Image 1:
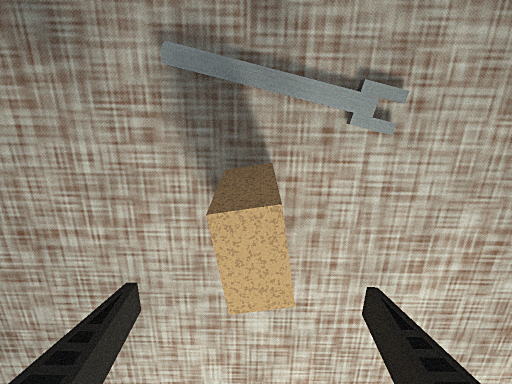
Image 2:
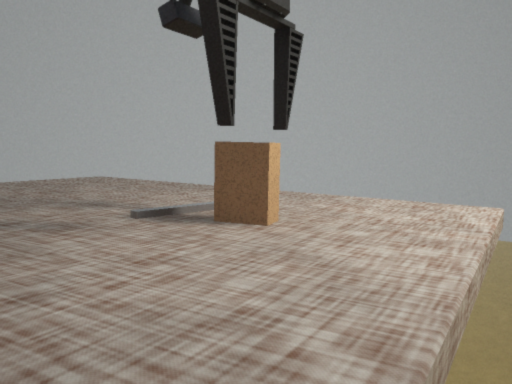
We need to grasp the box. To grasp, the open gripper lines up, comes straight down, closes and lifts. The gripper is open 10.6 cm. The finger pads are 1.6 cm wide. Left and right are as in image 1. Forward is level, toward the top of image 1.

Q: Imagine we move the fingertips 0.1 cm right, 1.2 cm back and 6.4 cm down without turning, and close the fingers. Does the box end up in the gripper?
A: Yes.

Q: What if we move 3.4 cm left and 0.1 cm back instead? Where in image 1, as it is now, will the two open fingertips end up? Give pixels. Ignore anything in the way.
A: (68, 297) and (292, 301)

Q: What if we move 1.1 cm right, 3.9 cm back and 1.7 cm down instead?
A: (179, 331) and (362, 335)

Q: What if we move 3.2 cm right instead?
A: (208, 296) and (432, 301)

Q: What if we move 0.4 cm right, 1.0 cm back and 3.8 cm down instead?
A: (173, 268) and (346, 271)

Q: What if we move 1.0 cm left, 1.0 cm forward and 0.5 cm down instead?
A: (118, 272) and (341, 276)

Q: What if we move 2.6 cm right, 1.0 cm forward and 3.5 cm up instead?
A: (169, 343) and (481, 349)

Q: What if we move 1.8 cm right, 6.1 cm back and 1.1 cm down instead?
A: (192, 370) and (374, 373)

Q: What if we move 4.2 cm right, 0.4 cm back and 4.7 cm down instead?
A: (235, 250) and (401, 253)
